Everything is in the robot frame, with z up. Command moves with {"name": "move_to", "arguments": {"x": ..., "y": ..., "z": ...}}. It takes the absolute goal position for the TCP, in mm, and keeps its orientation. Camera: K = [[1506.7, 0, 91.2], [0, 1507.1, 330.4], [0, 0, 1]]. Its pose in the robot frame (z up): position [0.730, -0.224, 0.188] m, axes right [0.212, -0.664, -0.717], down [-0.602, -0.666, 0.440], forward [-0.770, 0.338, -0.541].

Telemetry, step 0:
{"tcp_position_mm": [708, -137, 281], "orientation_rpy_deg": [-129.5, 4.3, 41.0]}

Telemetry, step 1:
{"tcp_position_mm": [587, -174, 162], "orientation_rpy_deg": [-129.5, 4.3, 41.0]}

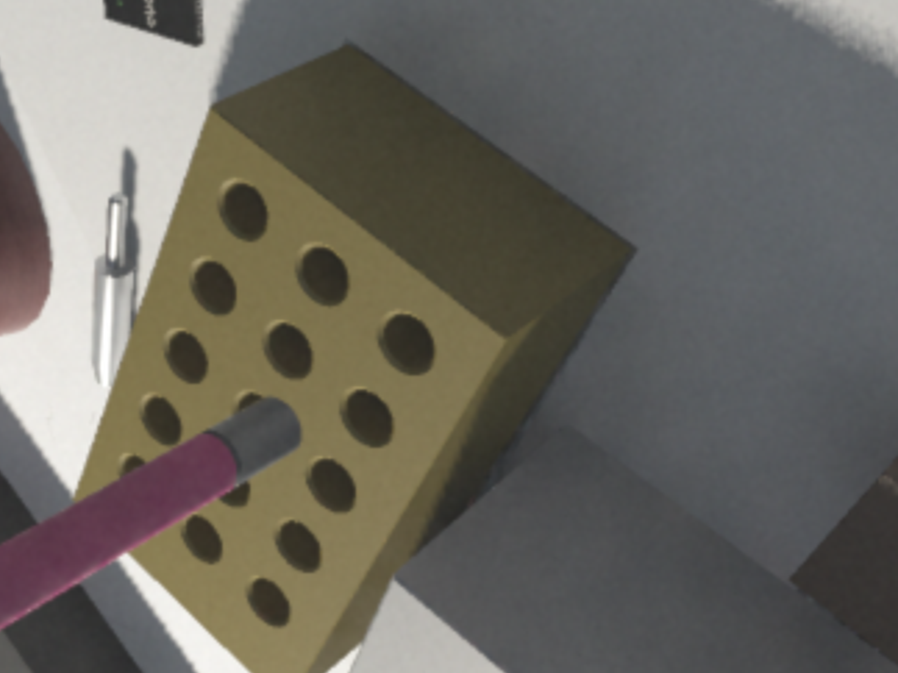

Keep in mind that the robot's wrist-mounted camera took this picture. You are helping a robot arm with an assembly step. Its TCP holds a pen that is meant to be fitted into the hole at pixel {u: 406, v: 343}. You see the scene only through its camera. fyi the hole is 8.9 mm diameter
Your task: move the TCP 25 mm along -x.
{"name": "move_to", "arguments": {"x": 562, "y": -174, "z": 162}}
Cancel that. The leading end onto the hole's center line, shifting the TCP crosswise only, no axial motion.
{"name": "move_to", "arguments": {"x": 580, "y": -172, "z": 163}}
